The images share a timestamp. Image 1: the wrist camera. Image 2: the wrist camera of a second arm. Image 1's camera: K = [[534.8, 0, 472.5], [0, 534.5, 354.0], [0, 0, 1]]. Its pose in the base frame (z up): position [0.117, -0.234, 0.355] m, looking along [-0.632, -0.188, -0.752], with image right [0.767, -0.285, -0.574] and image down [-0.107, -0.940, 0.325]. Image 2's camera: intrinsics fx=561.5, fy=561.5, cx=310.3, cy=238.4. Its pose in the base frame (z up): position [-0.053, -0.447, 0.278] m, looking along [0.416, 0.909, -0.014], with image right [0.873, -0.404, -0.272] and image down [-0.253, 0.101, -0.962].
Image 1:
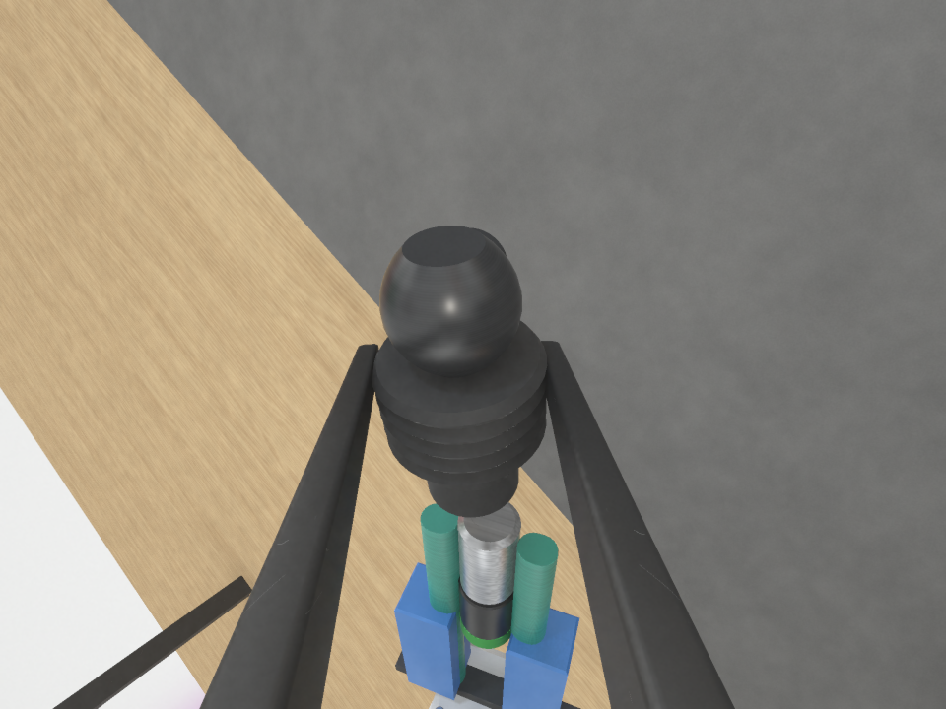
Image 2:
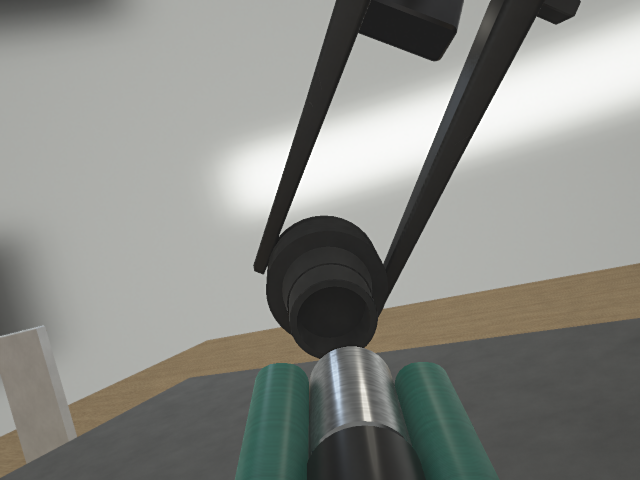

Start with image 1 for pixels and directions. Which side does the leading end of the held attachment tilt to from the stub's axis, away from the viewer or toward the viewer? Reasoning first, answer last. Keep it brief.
If it were straight, the held attachment would be seen about 39° from end-on
It's seen about 37° from end-on
Its tail end leans 39 - 37 = 2° toward the viewer, so its leading end points away from the viewer
Final answer: Away

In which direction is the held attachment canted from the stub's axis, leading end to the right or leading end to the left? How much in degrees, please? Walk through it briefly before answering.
Leading end at (473, 478)
50 mm back along its center line: (456, 343)
If it were straight, that would be at (471, 338)
The difference has a component of 15.0 px to the left
At about 4.35 px/mm, that's 15.0 / 4.35 = 3.4 mm
Its tail end leans asin(3.4 / 50) = 4° that way, so its leading end points to the right
Final answer: 4° right

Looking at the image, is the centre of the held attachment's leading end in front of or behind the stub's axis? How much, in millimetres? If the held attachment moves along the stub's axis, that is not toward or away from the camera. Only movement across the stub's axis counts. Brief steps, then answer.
Image 1: leading end at (473, 478), stub at (489, 518)
Image 2: leading end at (333, 321), stub at (350, 381)
Let g be the gap along the axis, d the offset away from image 1's camera, and s the offset to the right in image 1
s ≈ -4.9 mm
In image 1 it looks 11.1 mm out along the axis: 0.57 g + 0.82 d + 0.02 s = 11.1
In image 2 it looks 17.6 mm out along the axis: 0.47 g - 0.79 d - 0.4 s = 17.6
Solving: g = 25.9 mm, d = -4.4 mm
Final answer: 4.4 mm in front

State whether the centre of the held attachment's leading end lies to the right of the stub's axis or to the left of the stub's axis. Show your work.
Leading end at (473, 478), stub at (489, 518)
Gap along the axis ≈ 25.8 mm
Pushed straight on, it lands at (474, 530)
Its miss has a component of 15.4 px to the left
Scale that way ≈ 3.11 px/mm
Offset = 15.4 / 3.11 = 5.0 mm
Final answer: Left

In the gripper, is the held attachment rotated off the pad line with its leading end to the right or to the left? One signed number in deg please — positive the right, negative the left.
5
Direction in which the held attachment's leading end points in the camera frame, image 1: [0.08, 0.76, 0.64]
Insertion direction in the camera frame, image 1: [0.01, 0.79, 0.62]
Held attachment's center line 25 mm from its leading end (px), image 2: (327, 289)
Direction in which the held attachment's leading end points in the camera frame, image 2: [0.05, 0.29, -0.96]
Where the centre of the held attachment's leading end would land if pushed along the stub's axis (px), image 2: (337, 360)
